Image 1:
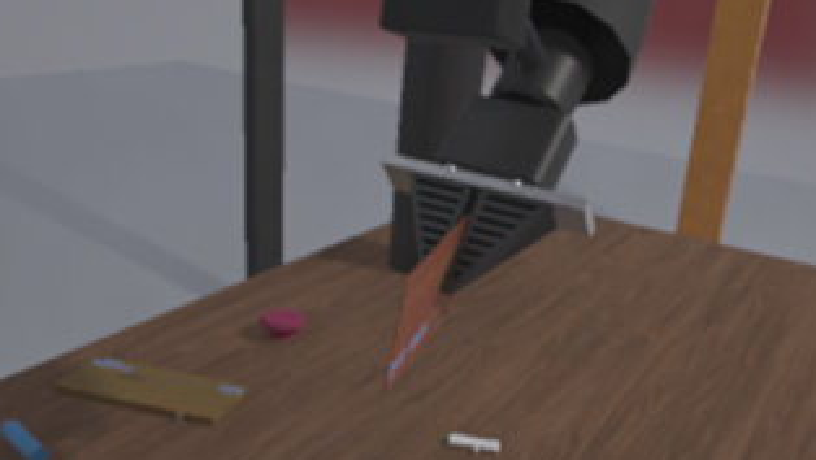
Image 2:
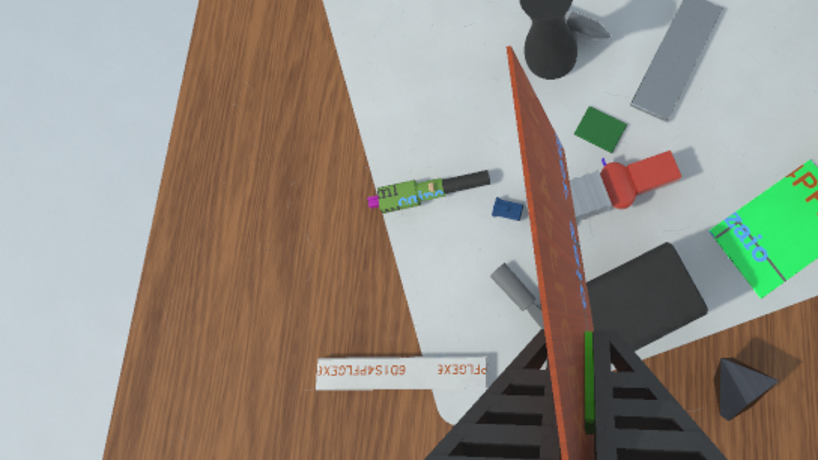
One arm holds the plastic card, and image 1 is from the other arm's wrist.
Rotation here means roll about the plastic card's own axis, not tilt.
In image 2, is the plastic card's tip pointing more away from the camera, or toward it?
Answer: away

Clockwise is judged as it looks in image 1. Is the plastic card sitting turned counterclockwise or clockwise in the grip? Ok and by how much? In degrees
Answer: 9° clockwise

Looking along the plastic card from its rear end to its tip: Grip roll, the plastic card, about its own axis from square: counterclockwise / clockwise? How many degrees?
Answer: 9° counterclockwise

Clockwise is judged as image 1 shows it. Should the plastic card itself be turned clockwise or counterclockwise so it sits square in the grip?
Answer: counterclockwise

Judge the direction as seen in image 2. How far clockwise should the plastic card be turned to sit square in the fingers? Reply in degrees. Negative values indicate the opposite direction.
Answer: +9
